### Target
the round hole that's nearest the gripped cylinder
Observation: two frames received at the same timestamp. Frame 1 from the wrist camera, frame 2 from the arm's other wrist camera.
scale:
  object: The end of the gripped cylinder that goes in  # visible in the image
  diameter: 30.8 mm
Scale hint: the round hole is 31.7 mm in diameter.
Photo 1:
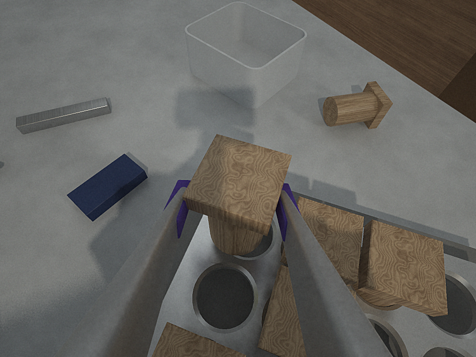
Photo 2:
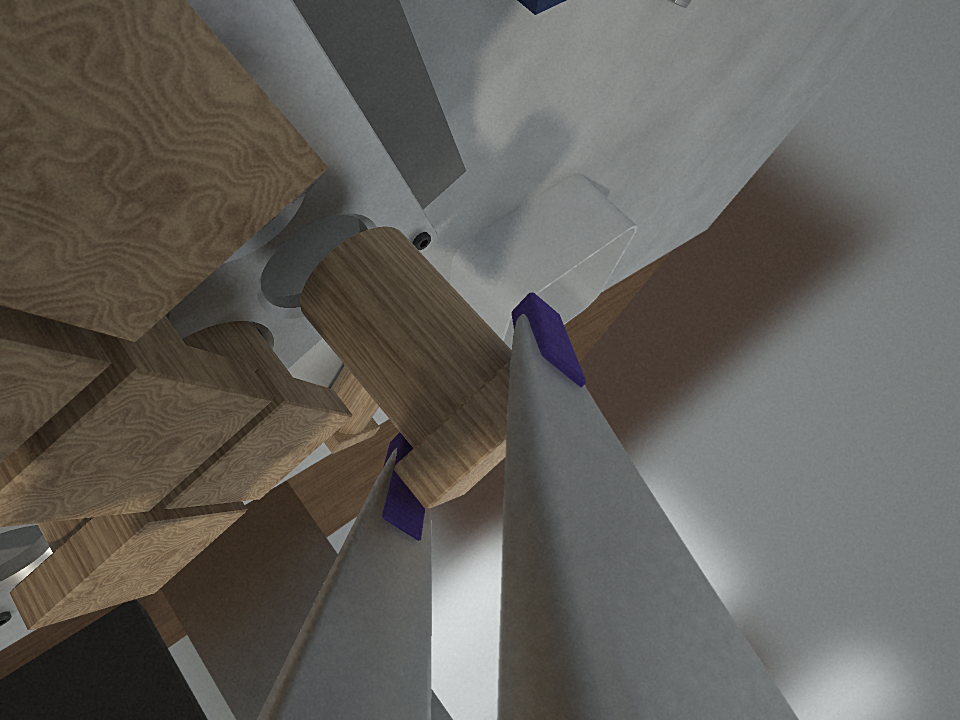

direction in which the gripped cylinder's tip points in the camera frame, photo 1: [-0.03, 0.56, 0.83]
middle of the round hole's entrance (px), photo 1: x=248, y=231
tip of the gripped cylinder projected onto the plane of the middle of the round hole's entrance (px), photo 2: x=329, y=245
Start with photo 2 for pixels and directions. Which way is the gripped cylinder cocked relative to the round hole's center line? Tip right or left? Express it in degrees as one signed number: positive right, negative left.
-0.9
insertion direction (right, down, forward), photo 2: [-0.64, -0.72, 0.26]
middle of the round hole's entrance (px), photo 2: x=322, y=269
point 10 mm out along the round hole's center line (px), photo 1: x=249, y=224
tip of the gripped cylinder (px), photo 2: x=356, y=276
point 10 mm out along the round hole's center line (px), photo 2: x=344, y=295
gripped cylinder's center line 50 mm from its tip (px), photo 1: x=240, y=180
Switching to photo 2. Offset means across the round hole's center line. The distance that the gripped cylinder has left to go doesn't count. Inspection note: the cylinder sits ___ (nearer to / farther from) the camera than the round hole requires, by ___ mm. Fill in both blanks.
Nearer to, 6.2 mm
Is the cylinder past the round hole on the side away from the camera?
No
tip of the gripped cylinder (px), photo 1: x=236, y=229
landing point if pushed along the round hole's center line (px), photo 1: x=236, y=235
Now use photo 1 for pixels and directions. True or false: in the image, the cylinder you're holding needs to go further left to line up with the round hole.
False
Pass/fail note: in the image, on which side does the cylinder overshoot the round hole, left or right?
Left
